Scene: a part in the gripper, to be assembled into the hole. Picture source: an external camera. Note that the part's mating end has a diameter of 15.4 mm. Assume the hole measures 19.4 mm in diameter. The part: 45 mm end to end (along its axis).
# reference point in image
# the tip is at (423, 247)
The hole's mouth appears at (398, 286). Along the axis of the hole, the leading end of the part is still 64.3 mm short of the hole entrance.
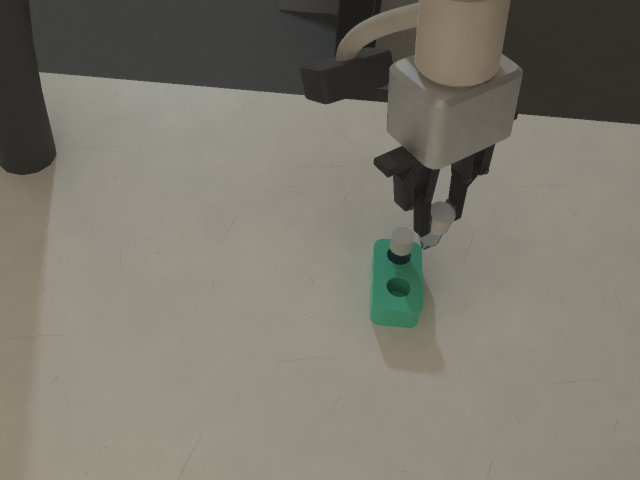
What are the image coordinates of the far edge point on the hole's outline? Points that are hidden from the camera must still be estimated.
(401, 277)
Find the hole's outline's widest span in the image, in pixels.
24
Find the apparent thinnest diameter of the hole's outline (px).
19
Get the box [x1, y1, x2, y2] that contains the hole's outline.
[387, 277, 410, 296]
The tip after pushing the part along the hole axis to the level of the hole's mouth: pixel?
(410, 298)
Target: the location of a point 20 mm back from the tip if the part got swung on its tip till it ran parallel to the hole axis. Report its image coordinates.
(428, 230)
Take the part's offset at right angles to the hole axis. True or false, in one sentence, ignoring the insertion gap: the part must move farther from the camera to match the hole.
True, it must move farther from the camera.
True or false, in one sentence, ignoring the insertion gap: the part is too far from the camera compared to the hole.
False, it is not too far from the camera.
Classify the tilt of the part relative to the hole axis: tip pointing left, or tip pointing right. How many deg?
8.2° left
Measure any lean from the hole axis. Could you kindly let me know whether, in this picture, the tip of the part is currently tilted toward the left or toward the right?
The tip is tilted toward the left.
